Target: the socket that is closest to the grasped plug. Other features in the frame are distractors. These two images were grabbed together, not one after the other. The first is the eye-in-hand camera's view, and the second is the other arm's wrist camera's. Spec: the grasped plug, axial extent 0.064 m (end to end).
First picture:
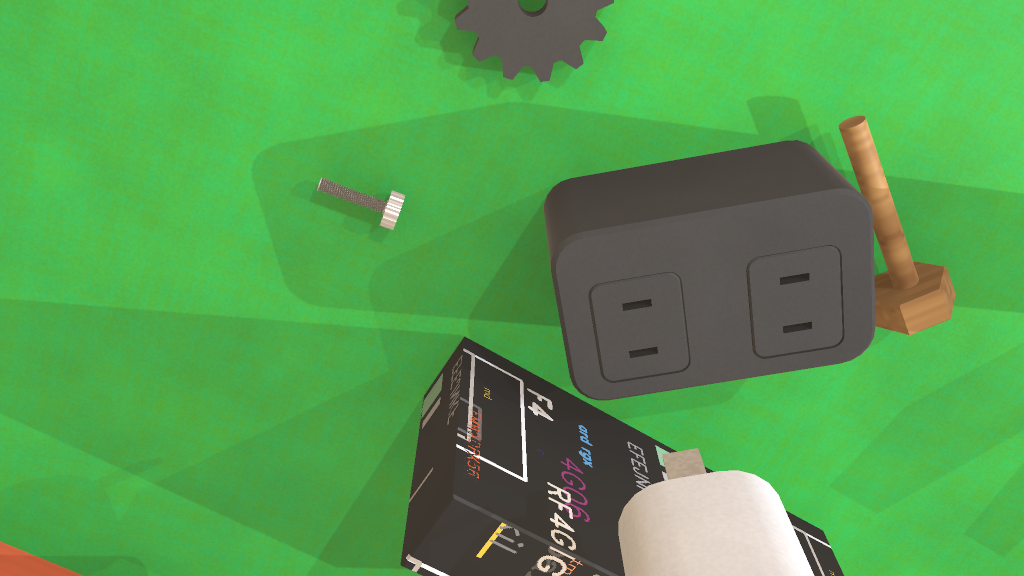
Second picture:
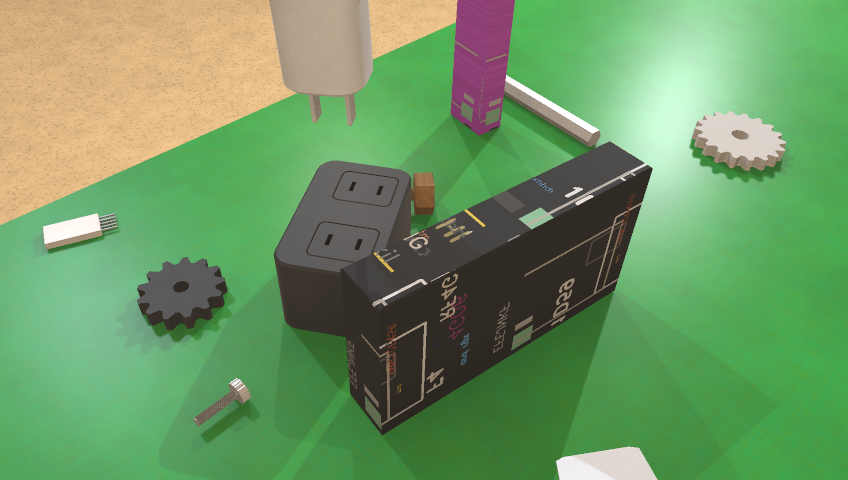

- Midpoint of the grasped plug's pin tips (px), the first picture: [685, 483]
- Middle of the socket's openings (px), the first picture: [640, 329]
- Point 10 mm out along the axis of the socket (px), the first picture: [646, 349]
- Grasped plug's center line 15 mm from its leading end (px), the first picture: [700, 536]
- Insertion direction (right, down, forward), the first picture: [-0.01, -0.42, 0.91]
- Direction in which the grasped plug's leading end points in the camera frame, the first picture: [0.00, -0.38, 0.92]
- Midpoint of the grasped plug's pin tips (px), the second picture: [334, 120]
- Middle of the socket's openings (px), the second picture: [343, 242]
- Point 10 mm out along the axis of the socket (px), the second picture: [342, 223]
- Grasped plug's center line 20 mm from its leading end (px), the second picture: [328, 68]
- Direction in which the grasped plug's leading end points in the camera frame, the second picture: [0.01, 0.74, 0.67]
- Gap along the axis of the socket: 59.1 mm
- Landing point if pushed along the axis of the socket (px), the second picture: [343, 242]
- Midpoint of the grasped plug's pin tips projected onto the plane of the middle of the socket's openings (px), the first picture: [640, 328]

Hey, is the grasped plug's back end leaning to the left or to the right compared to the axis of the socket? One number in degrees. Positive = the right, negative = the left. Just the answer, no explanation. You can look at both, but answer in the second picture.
-2

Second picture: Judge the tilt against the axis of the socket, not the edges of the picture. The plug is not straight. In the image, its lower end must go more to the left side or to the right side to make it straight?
left

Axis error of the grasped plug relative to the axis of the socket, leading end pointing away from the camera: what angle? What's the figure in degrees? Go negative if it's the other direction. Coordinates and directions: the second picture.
-1

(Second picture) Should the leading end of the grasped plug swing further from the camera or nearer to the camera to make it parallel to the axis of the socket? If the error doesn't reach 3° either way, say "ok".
ok

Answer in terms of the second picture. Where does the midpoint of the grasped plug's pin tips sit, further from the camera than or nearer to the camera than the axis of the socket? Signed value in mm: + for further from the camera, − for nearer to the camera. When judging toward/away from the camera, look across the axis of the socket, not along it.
0.0
